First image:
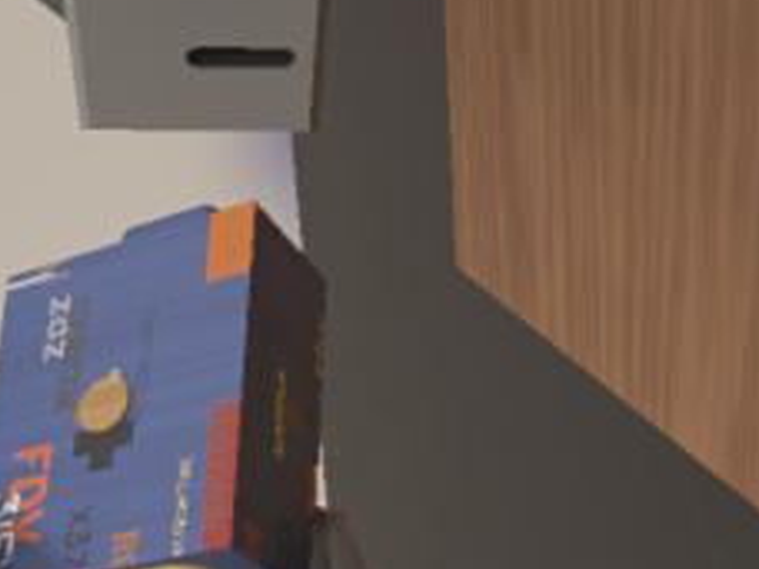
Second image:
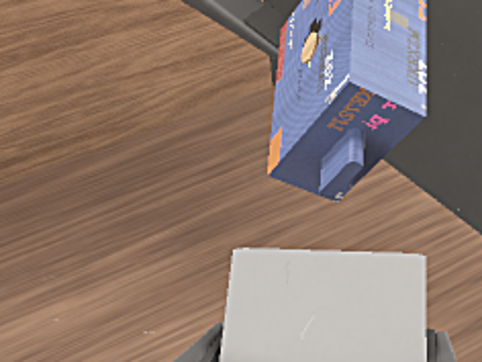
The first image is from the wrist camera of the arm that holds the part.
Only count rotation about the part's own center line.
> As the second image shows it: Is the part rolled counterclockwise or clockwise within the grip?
Clockwise
